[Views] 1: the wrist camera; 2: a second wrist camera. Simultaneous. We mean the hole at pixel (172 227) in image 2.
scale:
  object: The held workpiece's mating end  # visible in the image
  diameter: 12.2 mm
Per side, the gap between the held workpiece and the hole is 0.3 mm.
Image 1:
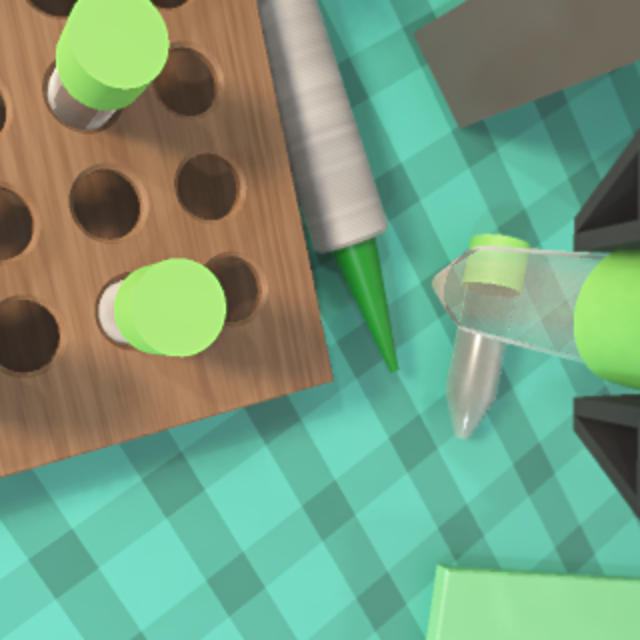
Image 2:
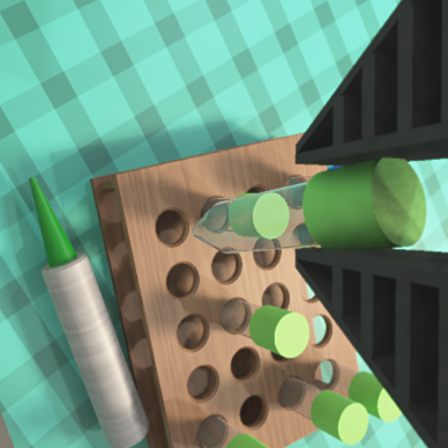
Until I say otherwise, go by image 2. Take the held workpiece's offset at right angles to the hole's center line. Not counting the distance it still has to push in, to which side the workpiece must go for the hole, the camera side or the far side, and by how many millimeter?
To the far side, 17 mm.
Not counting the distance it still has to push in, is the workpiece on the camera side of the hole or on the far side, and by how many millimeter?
On the camera side, 17 mm.
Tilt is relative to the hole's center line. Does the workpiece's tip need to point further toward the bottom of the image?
No
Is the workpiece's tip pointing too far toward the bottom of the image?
Yes
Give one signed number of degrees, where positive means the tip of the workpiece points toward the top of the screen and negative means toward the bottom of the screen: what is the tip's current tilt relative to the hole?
-8.7
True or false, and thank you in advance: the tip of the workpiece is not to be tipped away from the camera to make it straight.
False
